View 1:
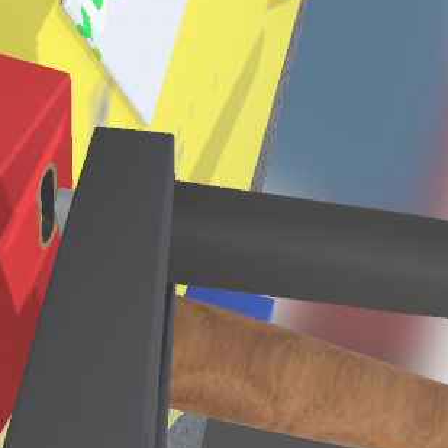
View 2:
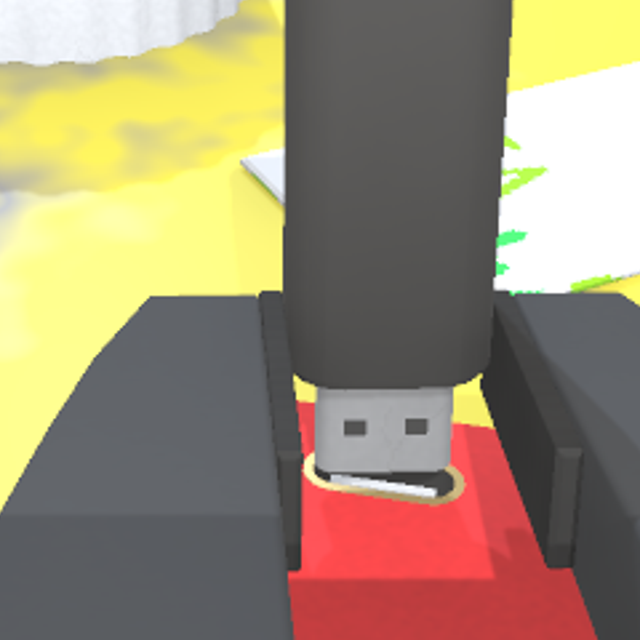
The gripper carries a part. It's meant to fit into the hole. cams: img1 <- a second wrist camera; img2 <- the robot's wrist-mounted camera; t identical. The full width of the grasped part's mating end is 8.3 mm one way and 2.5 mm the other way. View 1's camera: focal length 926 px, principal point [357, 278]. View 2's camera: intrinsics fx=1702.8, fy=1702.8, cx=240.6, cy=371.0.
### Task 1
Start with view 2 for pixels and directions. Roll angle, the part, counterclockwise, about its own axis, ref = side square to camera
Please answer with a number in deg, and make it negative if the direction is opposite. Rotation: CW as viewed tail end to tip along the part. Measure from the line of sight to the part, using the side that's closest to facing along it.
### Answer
6

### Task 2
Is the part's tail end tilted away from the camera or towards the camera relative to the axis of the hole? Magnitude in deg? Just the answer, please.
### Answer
away, 9°

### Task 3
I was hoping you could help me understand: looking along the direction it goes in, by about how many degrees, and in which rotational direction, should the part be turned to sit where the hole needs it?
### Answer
14° clockwise

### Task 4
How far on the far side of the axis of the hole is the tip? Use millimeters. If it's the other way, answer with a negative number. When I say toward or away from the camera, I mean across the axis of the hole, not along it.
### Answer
-0.9
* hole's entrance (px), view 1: [47, 206]
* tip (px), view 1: [59, 217]
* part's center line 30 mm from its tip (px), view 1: [365, 259]
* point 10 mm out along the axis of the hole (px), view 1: [146, 234]
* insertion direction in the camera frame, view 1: [-0.96, -0.27, -0.03]
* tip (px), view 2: [382, 464]
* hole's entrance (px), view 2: [383, 475]
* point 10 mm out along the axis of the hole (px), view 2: [392, 344]
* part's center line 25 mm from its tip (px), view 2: [396, 68]
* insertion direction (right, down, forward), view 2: [0.00, 0.81, 0.59]
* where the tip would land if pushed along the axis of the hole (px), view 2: [380, 484]
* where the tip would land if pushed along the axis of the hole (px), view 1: [43, 213]
